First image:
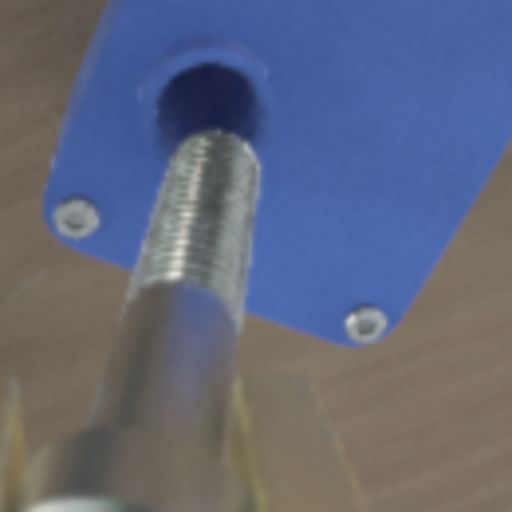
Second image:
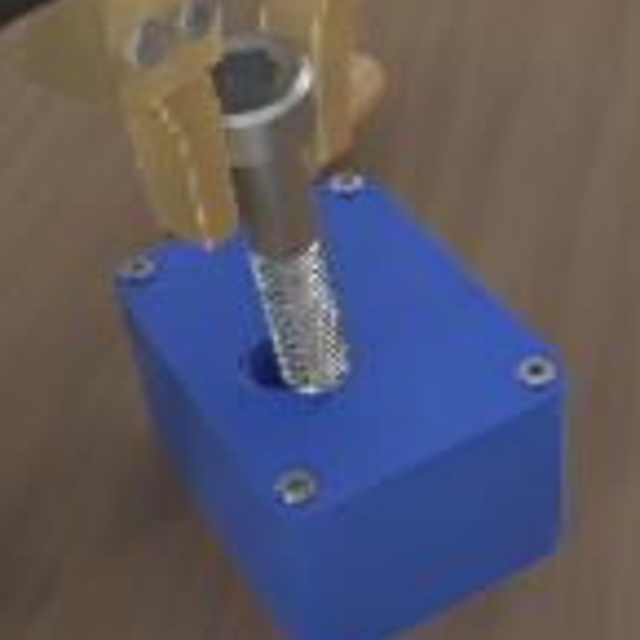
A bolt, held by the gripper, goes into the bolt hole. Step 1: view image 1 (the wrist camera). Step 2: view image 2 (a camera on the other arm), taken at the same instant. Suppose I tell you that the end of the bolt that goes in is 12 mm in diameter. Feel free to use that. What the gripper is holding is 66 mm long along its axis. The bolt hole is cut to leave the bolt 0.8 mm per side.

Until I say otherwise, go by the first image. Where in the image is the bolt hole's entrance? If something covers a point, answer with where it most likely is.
(209, 115)
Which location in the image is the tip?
(214, 170)
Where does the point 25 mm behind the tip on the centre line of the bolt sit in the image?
(191, 277)
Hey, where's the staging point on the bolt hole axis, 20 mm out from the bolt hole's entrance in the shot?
(218, 180)
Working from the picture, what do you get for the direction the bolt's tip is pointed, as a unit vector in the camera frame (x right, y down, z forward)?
[0.19, -0.52, 0.83]
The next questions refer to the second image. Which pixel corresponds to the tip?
(316, 367)
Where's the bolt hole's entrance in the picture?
(281, 358)
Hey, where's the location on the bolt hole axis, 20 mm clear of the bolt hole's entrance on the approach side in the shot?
(267, 271)
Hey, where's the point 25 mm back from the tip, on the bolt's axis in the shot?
(292, 273)
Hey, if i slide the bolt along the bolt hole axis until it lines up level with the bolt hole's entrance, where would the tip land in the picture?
(316, 372)
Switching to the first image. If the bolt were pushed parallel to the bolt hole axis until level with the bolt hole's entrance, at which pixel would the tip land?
(214, 166)
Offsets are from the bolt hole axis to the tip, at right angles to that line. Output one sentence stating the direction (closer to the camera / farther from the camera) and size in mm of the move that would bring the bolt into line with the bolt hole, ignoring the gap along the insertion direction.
Move it 7 mm closer to the camera.
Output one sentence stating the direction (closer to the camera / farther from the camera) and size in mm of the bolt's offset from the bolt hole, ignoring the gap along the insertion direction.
The bolt is 7 mm farther from the camera.
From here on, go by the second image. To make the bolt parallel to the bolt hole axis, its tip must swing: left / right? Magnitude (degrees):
4° left
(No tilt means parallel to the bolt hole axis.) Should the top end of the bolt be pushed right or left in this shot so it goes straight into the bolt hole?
Right.
